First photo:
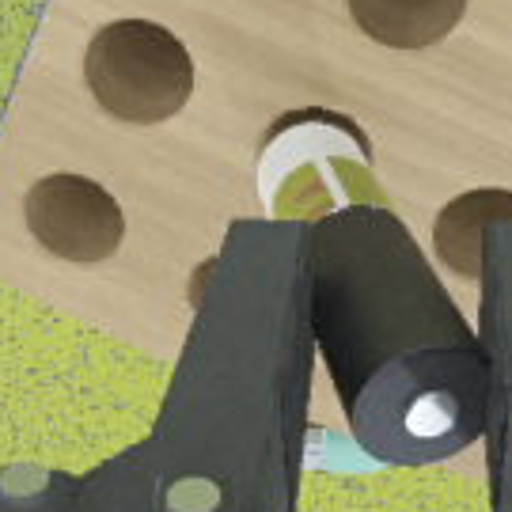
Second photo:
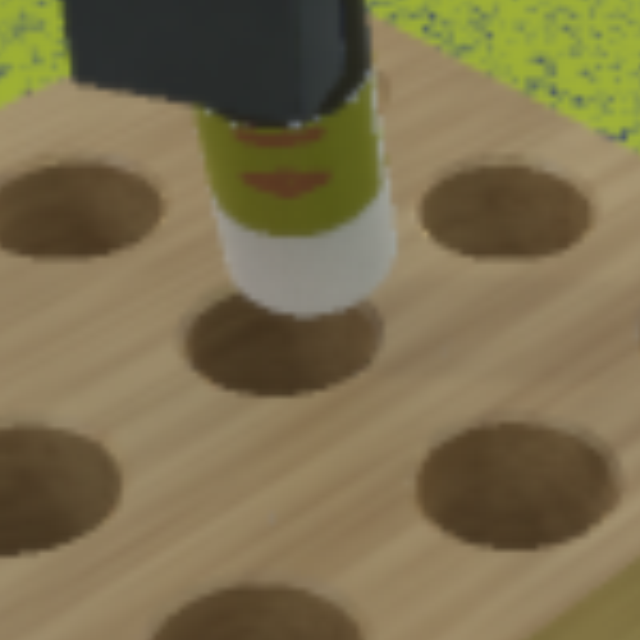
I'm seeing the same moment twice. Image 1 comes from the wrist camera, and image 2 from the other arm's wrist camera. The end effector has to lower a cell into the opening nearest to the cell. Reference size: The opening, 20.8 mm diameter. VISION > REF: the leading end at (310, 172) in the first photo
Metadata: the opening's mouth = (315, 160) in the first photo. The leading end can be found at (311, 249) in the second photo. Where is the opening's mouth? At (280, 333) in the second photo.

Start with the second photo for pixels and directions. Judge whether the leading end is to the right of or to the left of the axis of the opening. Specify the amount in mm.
right, 4 mm
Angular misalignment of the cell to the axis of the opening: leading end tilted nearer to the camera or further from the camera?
further
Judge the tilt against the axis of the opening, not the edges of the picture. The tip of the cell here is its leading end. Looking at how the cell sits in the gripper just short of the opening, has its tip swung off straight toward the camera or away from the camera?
Its tip has swung 16° away from the camera.
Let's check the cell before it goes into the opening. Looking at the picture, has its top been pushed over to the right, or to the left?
Left
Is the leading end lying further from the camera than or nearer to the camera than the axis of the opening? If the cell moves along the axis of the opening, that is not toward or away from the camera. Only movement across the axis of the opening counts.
nearer
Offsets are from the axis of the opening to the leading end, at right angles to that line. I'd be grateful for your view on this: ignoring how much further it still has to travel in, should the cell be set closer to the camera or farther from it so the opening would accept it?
farther
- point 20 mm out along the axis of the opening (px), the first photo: (306, 217)
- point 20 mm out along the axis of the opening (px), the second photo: (269, 180)
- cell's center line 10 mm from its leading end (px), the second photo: (300, 189)
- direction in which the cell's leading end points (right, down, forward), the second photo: [-0.04, 0.53, 0.85]
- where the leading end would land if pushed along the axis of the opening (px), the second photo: (316, 340)
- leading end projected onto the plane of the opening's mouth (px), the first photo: (315, 139)
